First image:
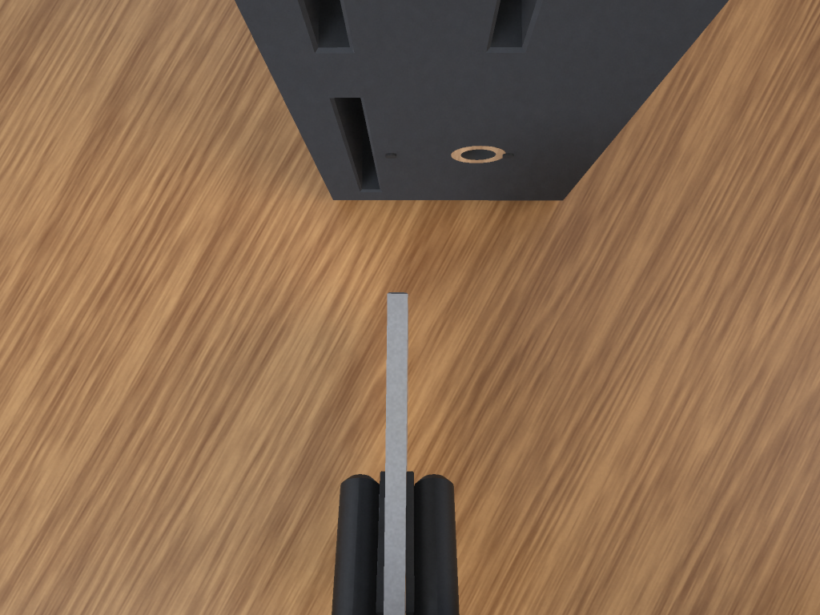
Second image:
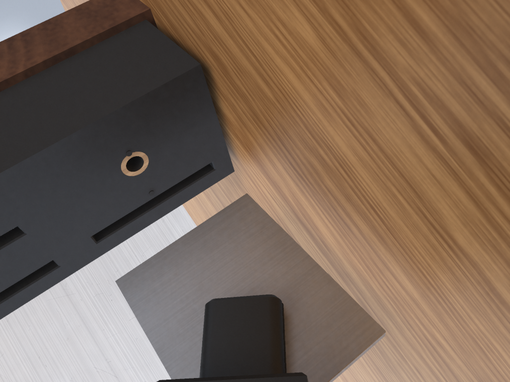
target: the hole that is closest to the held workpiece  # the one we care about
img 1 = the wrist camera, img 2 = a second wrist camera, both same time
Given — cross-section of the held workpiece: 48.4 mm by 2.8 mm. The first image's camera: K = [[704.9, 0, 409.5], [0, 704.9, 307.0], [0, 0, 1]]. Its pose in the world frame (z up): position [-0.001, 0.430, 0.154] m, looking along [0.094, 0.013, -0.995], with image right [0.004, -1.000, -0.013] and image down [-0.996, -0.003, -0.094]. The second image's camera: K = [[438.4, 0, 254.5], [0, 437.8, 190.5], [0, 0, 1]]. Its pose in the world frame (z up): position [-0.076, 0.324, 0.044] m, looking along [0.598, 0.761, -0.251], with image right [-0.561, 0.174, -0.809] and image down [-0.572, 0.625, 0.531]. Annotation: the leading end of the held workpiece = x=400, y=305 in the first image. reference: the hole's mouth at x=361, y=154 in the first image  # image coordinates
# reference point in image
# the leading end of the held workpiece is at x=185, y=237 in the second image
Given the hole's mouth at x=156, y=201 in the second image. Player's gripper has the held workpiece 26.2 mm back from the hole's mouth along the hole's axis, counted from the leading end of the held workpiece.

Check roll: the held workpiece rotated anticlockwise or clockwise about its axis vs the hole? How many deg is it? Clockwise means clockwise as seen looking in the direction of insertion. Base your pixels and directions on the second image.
1° clockwise

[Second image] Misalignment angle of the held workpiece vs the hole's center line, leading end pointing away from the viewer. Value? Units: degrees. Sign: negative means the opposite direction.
0

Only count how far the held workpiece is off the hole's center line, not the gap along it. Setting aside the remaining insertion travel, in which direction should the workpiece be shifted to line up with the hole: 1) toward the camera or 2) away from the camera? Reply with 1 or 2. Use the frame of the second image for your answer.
2

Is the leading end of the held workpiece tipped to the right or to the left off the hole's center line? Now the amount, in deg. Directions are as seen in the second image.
1° left
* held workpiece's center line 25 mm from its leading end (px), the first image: x=398, y=454
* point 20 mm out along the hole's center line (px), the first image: x=360, y=269
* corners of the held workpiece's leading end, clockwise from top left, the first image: x=387, y=292, x=407, y=292, x=408, y=314, x=395, y=314
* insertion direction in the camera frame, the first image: [0.00, -1.00, 0.09]
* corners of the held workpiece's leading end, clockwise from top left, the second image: x=114, y=280, x=246, y=192, x=248, y=198, x=118, y=285
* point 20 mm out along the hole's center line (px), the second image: x=182, y=236
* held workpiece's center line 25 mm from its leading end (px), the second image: x=228, y=292
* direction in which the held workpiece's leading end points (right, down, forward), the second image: [-0.58, -0.56, 0.59]
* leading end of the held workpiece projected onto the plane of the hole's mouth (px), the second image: x=150, y=189
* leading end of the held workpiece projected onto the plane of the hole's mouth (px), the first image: x=400, y=155

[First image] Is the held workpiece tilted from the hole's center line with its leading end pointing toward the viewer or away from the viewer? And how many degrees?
1° toward

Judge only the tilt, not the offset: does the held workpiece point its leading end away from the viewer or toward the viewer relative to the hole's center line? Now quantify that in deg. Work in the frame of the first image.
1° toward
